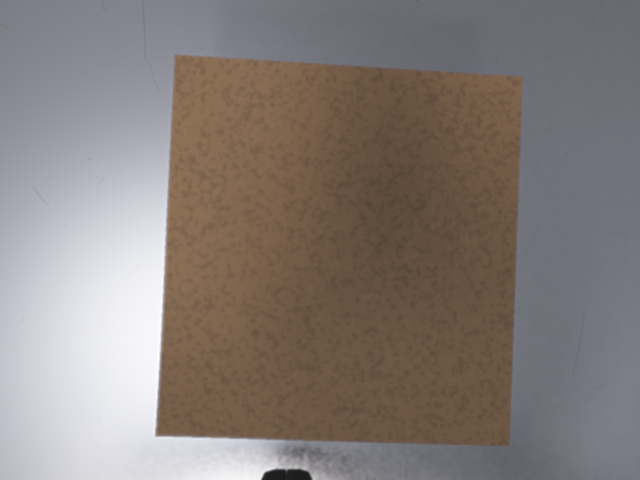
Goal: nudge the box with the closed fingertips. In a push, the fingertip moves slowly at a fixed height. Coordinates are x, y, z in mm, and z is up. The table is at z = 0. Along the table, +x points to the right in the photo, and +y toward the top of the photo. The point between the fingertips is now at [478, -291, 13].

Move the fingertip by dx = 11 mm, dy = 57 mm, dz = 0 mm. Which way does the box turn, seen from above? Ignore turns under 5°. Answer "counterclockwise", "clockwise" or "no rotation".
no rotation

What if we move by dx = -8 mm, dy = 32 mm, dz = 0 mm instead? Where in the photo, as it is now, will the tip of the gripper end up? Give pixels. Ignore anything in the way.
[257, 352]
